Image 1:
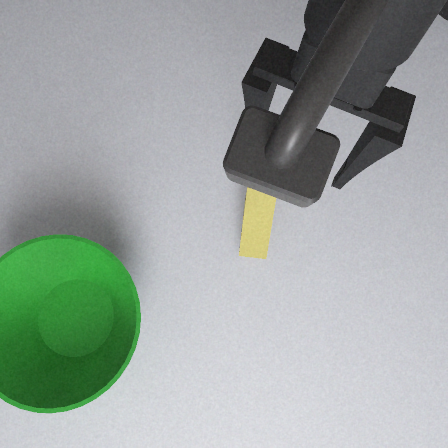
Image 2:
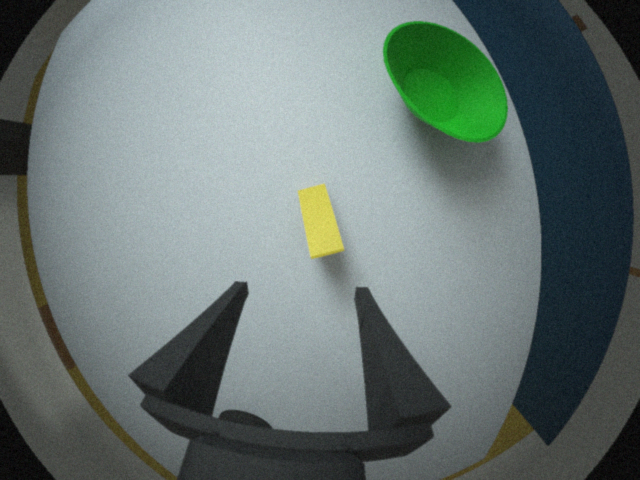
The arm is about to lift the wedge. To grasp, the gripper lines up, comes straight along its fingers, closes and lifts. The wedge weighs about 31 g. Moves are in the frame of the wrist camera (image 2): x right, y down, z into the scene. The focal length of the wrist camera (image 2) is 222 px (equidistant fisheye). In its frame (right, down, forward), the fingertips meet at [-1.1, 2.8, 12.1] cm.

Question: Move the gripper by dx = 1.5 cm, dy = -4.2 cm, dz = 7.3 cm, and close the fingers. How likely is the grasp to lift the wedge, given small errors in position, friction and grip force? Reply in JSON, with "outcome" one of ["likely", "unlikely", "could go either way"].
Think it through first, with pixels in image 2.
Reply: Open fingertips: [290, 222] and [359, 225]
Their height above the table: 1.0 cm
Way in: clear.
The fingers overlap it by 3.4 cm from their tips.
Width at the pads: 3.1 cm
Once gripped, the pads press on it head-on.
Weight: about 31 g
Center of mass: [321, 226]
The pads can hold that.
Answer: {"outcome": "likely"}

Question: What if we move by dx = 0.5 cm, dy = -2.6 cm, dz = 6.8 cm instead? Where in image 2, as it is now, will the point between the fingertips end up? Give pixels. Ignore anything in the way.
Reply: [313, 243]

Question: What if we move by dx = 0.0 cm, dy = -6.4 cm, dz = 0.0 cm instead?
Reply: [300, 176]

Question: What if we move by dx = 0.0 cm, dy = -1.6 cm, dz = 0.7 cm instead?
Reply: [301, 261]

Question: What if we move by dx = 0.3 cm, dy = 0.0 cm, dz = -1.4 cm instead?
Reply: [303, 297]
